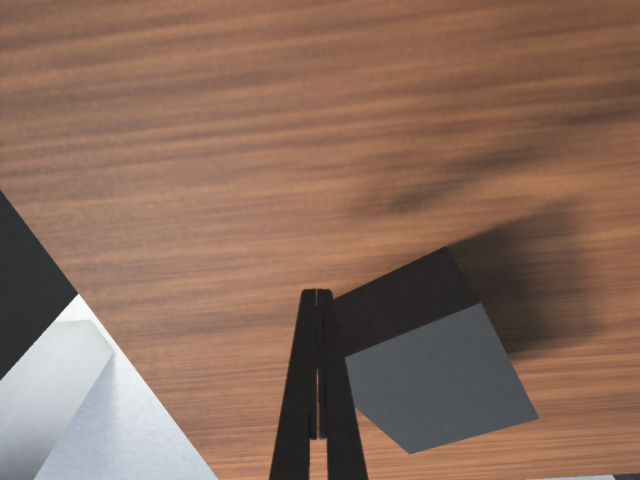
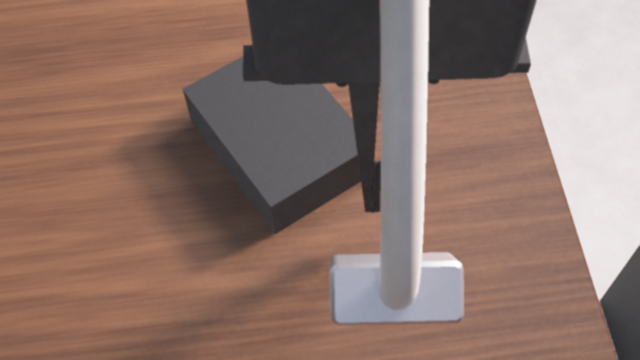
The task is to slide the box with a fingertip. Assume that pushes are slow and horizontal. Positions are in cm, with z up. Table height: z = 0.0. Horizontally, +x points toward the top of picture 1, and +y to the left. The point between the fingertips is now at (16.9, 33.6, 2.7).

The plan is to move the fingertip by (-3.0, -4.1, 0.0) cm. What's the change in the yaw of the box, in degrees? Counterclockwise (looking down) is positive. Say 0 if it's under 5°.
-11
